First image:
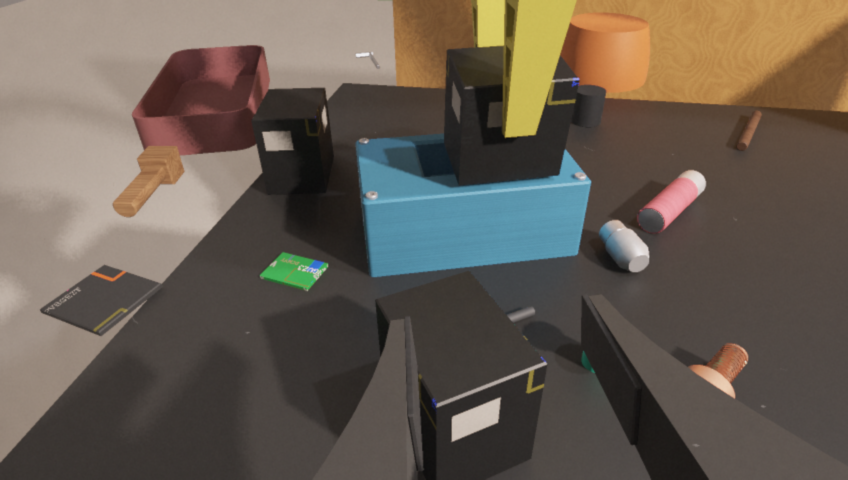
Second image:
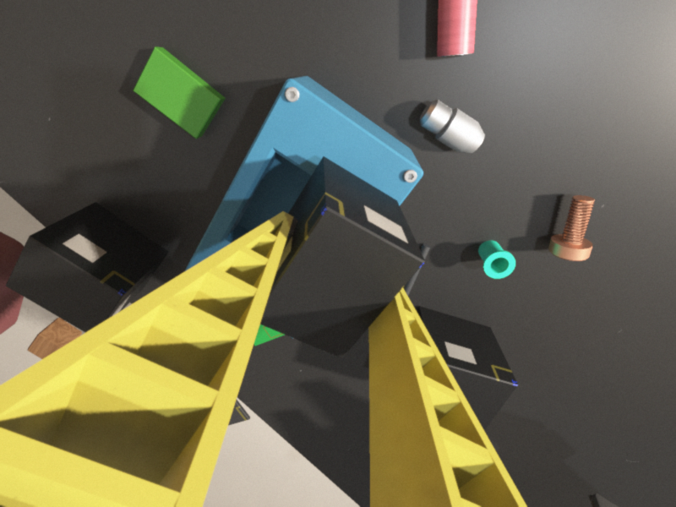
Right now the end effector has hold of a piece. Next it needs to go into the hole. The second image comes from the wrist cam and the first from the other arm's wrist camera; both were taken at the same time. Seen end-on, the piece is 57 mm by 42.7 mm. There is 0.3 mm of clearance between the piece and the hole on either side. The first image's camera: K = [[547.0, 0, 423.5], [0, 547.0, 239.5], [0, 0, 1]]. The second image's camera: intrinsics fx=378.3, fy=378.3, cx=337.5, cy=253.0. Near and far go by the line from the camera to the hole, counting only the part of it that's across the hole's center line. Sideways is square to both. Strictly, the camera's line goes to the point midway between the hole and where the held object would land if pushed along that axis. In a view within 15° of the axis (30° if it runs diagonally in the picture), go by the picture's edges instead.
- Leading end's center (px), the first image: [499, 159]
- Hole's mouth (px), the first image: [466, 154]
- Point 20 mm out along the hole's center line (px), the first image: [467, 123]
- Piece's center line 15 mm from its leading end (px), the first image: [501, 136]
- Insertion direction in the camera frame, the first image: [0.02, 0.81, 0.59]
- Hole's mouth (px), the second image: [283, 221]
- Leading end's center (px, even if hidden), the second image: [330, 224]
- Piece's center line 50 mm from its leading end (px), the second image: [334, 280]
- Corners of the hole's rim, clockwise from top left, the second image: [274, 152], [348, 200], [292, 280], [224, 241]
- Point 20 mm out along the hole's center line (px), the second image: [276, 236]
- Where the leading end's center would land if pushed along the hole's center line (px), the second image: [331, 220]
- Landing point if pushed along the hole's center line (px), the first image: [498, 167]
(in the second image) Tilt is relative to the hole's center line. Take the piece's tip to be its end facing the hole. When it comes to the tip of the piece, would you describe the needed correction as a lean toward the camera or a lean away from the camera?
Away
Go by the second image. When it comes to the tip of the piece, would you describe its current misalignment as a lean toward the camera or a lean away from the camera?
Toward
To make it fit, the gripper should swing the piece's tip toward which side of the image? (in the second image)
Right
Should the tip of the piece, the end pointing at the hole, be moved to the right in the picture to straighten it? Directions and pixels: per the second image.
Yes
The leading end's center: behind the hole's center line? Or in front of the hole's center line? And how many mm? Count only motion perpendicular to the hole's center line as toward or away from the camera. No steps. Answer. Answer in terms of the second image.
In front, 10.1 mm
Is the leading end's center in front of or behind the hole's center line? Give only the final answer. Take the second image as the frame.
In front
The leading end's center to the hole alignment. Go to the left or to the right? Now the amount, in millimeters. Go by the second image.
Left, 23.0 mm
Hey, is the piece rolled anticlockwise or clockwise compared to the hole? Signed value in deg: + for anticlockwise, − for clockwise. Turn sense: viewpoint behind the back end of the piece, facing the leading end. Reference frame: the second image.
1
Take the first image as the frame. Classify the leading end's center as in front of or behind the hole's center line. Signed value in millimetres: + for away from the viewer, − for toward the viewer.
-15.8
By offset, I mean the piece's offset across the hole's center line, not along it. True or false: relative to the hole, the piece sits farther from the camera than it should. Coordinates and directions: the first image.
False
